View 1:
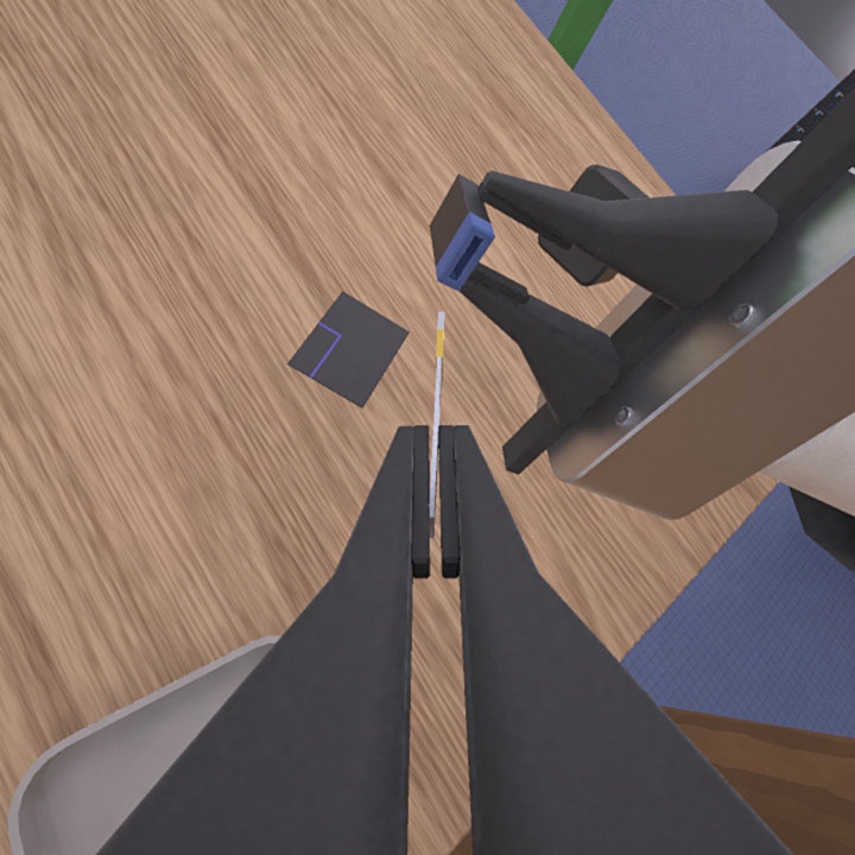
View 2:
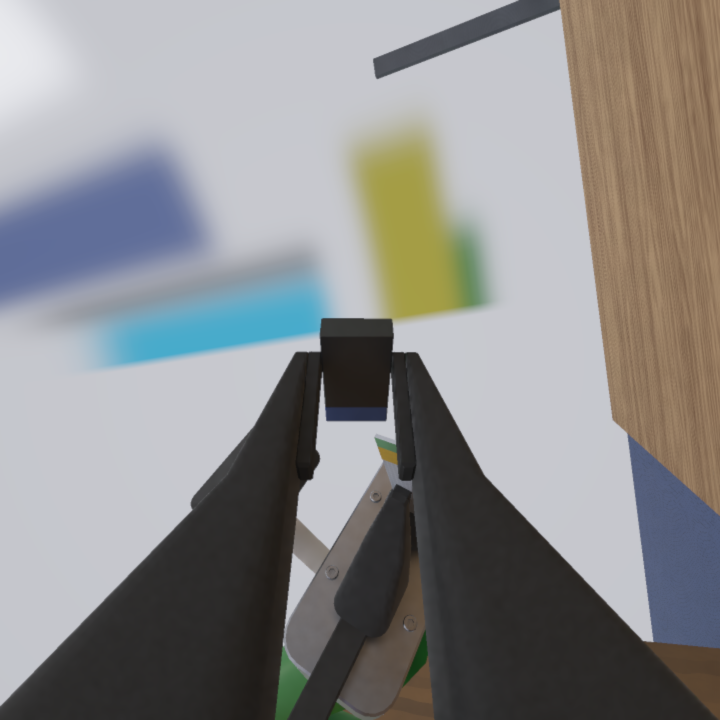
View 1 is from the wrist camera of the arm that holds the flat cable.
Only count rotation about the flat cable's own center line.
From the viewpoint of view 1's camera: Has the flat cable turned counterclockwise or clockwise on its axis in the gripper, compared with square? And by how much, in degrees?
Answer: 0°
